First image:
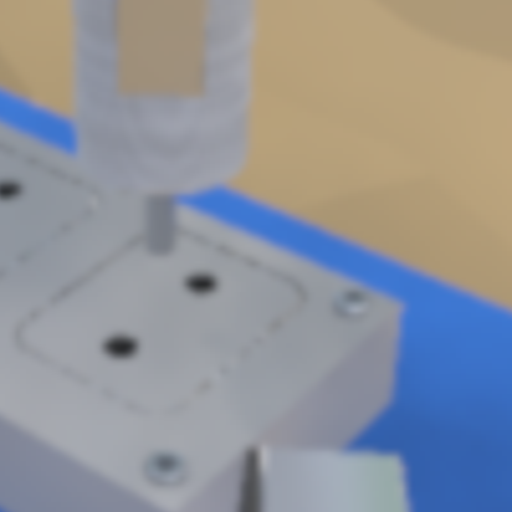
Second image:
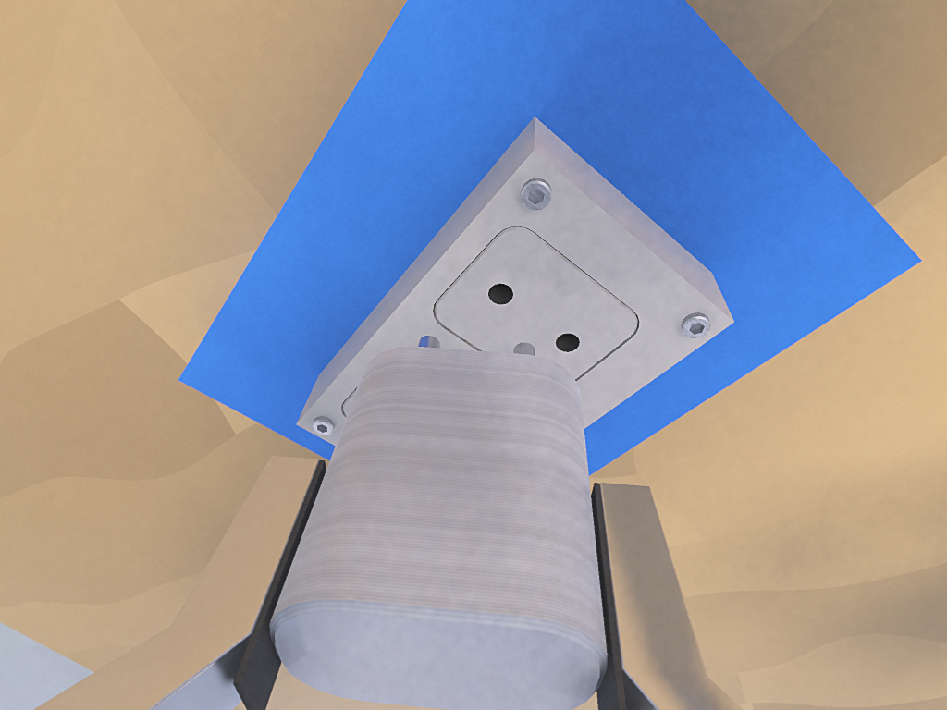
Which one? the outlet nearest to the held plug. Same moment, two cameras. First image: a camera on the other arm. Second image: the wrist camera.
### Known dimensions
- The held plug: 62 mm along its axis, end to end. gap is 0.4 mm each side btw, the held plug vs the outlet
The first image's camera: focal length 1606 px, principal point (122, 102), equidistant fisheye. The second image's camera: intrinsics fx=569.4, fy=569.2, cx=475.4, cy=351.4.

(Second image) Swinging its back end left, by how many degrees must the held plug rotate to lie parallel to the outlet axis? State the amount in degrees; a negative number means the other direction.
0.6

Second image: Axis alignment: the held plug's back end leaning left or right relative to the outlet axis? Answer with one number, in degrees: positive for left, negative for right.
-0.6

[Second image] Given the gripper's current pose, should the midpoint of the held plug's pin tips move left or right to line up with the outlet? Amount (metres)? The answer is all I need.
0.012 m right

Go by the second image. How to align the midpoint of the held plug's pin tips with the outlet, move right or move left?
Right

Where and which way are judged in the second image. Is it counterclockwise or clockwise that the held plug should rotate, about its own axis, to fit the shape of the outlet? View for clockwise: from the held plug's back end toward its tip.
Clockwise

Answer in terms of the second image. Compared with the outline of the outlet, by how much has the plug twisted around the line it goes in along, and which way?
Anticlockwise, 36.3°.

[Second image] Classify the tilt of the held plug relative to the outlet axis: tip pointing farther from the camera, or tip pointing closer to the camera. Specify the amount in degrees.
1.1° farther

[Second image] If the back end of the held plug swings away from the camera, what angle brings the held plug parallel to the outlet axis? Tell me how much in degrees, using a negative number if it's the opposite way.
1.1

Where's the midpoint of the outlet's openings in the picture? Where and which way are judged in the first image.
(162, 314)

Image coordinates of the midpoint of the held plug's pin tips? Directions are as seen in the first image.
(162, 211)

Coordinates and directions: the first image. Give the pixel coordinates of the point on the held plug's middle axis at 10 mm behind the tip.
(163, 156)

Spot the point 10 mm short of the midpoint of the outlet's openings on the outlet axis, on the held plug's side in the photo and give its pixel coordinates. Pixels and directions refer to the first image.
(161, 260)

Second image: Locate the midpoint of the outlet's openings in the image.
(535, 319)

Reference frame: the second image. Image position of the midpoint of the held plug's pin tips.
(476, 346)

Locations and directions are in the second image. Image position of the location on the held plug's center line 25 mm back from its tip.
(465, 436)

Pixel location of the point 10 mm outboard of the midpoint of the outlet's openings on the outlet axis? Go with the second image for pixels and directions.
(534, 347)

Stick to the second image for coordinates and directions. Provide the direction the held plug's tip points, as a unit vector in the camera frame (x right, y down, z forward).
[0.08, -0.61, 0.79]

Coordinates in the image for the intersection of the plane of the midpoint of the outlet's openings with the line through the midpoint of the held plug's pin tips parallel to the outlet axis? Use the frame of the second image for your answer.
(481, 316)

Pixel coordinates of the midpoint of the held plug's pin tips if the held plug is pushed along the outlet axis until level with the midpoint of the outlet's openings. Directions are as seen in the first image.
(163, 267)
